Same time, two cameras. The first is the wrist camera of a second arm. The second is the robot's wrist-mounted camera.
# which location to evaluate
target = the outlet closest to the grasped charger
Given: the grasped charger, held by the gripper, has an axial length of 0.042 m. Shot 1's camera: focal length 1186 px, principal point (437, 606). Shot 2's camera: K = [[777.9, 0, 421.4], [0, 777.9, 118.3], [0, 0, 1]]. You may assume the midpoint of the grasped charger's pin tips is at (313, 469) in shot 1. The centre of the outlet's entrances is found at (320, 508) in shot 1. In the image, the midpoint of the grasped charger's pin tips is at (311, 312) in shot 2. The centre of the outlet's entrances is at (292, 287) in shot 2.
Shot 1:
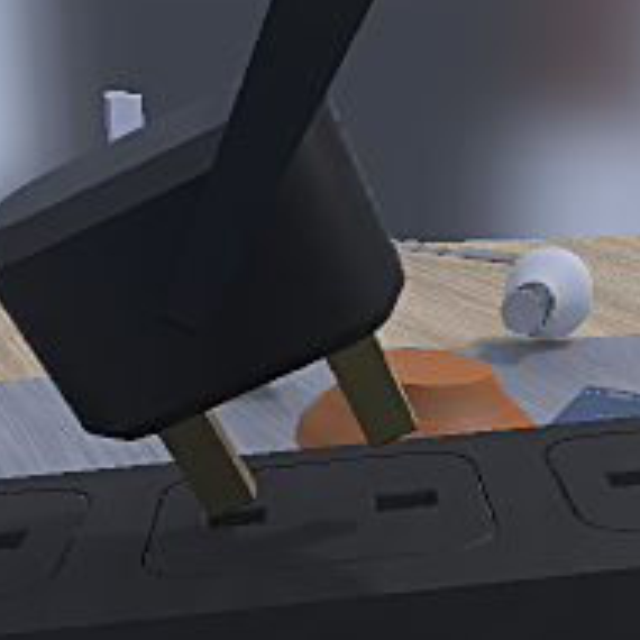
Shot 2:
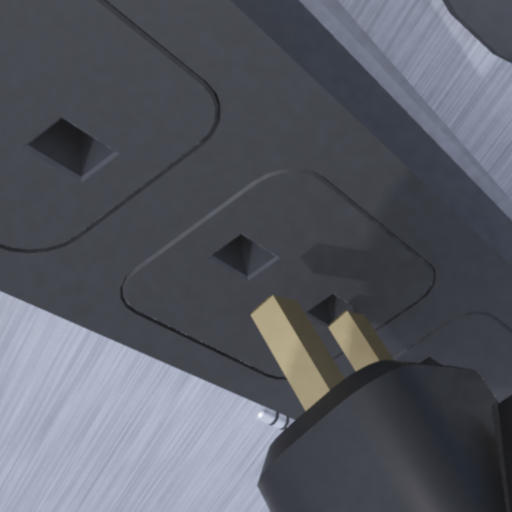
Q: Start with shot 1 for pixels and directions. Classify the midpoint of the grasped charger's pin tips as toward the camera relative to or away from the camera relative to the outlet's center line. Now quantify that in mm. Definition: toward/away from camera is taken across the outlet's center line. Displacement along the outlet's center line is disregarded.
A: Toward, 2.1 mm
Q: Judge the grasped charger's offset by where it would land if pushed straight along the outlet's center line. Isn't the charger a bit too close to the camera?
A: Yes
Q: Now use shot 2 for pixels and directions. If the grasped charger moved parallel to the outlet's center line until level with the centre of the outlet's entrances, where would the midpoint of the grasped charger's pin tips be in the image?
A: (303, 280)
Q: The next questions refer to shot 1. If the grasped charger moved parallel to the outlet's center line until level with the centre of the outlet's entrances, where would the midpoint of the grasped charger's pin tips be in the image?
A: (319, 514)
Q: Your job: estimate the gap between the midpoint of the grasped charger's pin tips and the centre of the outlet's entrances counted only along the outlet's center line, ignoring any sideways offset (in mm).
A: 6.1 mm
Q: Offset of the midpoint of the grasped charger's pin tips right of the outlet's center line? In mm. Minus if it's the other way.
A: -0.2
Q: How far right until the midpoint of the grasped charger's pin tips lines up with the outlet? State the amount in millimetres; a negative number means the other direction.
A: 0.2
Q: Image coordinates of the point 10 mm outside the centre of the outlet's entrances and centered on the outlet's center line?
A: (311, 434)
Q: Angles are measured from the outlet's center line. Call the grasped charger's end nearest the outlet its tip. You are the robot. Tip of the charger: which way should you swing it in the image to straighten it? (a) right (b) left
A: b
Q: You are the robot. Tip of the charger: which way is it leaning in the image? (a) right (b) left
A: a
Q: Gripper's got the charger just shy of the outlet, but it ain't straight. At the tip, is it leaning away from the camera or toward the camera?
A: Away
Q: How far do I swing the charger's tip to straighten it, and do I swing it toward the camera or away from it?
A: 7°, toward the camera
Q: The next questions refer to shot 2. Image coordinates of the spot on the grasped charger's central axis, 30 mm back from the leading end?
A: (426, 497)
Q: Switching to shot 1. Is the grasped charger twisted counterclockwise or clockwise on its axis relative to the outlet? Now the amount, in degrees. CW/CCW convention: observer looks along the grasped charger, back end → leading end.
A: 0°
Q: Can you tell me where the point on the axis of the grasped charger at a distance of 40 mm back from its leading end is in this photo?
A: (148, 166)
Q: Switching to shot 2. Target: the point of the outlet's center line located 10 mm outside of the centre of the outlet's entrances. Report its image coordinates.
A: (305, 341)
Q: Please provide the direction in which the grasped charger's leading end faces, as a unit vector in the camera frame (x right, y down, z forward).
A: [-0.56, -0.68, 0.47]
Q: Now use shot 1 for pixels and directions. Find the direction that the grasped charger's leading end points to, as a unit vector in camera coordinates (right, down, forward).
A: [0.38, 0.74, 0.56]
